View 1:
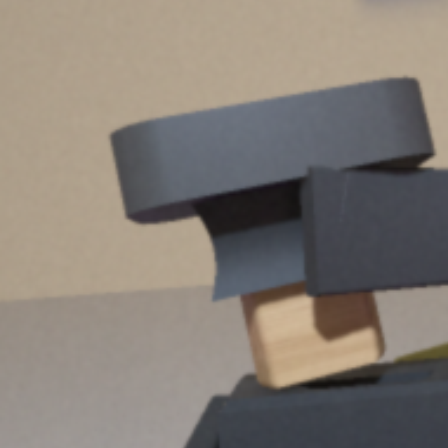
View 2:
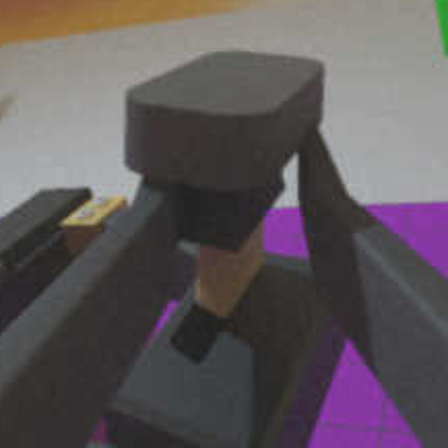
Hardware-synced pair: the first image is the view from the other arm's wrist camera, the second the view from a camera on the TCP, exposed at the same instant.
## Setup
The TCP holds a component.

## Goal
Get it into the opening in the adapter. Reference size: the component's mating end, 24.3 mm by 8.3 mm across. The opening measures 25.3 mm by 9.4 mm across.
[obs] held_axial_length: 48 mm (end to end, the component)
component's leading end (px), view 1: (326, 371)
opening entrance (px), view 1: (367, 380)
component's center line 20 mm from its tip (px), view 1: (302, 263)
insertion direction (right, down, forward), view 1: [0.07, 0.99, -0.10]
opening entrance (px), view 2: (209, 313)
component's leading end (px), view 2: (229, 284)
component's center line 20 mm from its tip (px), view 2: (232, 198)
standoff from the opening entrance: 2 mm
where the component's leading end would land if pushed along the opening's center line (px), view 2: (229, 292)
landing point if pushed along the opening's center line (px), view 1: (326, 383)
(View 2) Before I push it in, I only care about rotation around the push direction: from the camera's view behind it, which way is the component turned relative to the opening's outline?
Counterclockwise
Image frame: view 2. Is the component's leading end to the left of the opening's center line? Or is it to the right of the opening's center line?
right
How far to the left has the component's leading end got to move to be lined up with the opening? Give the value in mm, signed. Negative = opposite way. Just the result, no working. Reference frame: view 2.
+5
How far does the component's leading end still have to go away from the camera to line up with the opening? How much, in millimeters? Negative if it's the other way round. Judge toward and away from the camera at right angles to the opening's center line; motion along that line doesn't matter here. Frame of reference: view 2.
-6
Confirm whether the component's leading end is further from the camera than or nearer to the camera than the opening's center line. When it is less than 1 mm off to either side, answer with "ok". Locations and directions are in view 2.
further
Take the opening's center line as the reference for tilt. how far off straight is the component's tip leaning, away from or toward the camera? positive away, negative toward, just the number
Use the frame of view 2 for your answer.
-8°
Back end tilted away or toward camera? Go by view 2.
away
